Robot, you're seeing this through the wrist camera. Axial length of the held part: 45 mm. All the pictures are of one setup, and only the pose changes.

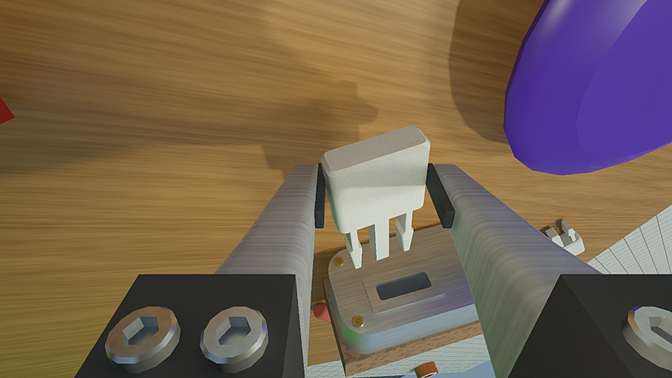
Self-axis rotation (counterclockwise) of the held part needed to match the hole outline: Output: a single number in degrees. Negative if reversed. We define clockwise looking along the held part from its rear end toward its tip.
-3

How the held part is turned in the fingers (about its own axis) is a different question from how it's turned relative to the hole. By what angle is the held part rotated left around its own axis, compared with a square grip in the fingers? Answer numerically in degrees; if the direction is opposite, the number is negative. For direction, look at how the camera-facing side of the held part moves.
-18

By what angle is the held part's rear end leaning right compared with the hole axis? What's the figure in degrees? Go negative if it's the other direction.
-5

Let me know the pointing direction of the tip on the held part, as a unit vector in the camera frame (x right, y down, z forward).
[0.11, 0.66, 0.75]

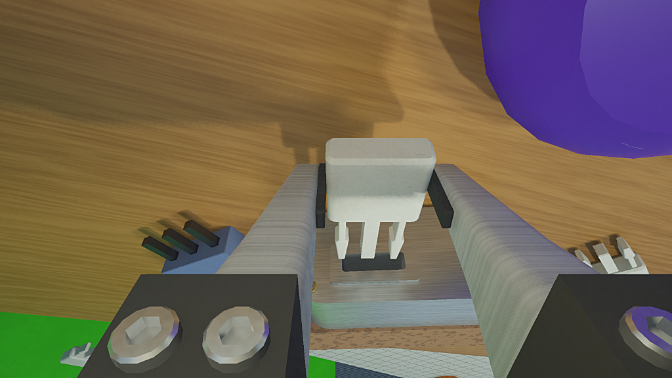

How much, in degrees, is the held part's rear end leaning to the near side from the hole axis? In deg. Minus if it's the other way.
0

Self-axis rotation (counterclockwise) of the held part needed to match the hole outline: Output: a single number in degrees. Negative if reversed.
0

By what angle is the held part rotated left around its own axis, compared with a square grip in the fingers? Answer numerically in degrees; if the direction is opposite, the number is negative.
0

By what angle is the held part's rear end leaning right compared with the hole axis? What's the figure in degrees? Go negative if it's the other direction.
5

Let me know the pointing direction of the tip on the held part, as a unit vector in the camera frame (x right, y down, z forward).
[0.00, 0.65, 0.76]

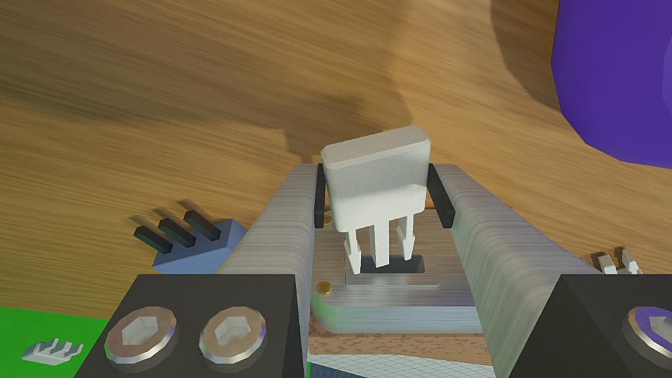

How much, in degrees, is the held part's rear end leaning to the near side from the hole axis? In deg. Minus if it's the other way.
-4

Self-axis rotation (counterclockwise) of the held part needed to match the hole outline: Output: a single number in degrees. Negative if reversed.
-14

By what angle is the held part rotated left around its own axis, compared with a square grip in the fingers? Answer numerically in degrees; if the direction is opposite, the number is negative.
-14

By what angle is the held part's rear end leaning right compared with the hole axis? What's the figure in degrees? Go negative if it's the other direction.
-8

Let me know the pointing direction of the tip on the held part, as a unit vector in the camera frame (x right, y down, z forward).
[0.11, 0.72, 0.68]

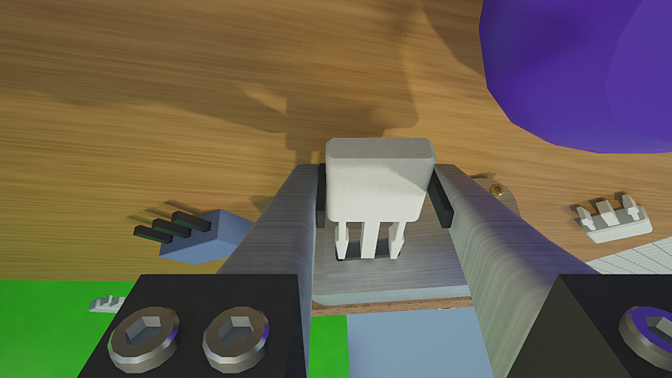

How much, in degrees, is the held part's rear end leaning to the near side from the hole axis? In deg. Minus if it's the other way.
-14

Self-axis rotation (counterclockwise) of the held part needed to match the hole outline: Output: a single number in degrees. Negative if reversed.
2

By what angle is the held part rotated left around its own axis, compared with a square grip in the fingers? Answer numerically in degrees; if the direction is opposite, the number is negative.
0

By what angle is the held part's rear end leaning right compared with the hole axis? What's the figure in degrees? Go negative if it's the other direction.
9

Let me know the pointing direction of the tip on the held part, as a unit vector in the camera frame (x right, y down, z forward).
[0.00, 0.65, 0.76]

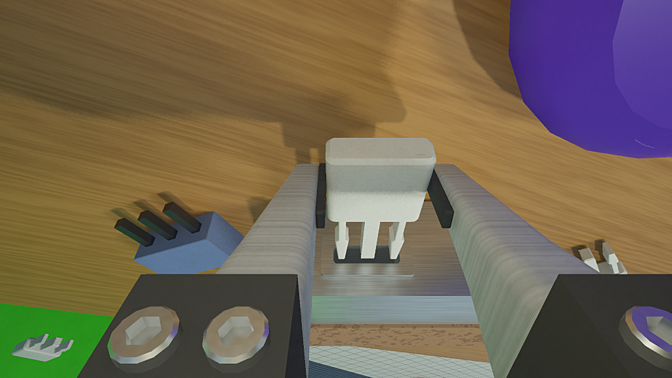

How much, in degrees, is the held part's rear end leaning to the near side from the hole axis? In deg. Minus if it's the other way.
0

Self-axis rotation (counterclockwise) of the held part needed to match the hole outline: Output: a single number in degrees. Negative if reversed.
0

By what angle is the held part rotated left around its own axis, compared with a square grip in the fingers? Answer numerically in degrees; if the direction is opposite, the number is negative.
0

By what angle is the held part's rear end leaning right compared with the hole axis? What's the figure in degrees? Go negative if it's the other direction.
0

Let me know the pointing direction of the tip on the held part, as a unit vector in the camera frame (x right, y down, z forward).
[0.00, 0.65, 0.76]
